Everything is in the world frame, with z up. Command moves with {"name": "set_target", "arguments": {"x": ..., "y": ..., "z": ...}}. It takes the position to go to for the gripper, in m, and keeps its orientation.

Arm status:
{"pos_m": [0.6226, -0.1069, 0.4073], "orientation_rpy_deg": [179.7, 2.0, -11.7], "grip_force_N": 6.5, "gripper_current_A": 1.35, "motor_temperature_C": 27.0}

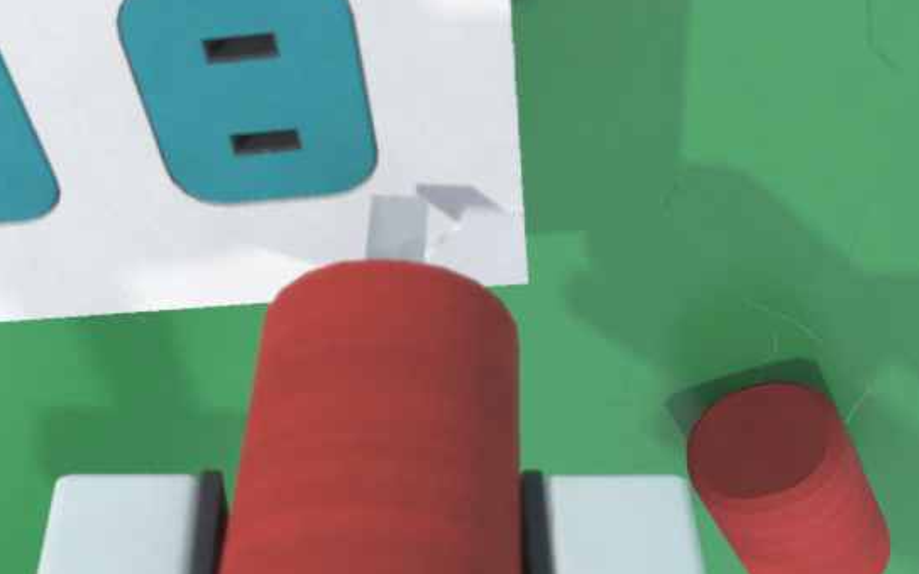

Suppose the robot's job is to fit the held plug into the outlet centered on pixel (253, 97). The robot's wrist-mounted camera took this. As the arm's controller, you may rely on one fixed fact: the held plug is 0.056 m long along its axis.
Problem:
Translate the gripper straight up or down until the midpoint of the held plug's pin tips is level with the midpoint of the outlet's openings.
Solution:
{"name": "set_target", "arguments": {"x": 0.6226, "y": -0.1069, "z": 0.4009}}
